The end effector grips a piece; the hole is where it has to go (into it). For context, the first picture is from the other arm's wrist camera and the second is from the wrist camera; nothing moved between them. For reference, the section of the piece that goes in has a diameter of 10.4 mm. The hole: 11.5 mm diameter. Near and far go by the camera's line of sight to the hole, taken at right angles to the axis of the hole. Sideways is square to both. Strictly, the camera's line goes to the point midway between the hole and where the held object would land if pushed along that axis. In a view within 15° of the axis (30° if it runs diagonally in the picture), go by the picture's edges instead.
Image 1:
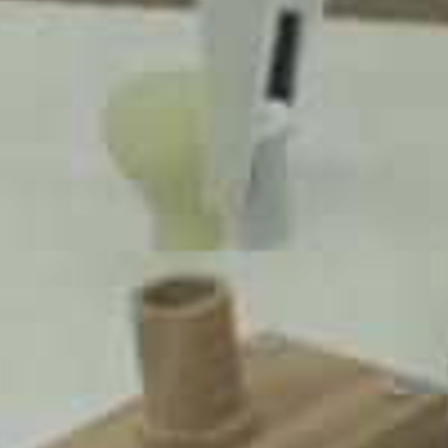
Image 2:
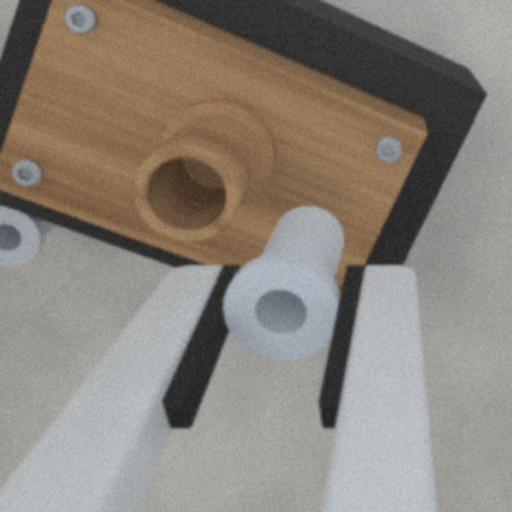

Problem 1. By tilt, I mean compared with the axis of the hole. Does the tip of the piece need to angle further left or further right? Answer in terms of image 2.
Further left
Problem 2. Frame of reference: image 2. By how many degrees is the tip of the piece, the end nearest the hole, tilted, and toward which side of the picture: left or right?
2° to the right
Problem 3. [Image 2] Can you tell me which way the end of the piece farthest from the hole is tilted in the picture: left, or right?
Left
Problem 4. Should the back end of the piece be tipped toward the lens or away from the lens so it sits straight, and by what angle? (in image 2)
Toward the lens, 5°
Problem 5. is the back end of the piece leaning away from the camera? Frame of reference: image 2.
yes
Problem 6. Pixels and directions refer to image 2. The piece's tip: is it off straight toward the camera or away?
Toward, by 5°.
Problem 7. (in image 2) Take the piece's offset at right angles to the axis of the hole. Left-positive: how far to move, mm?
18.9 mm
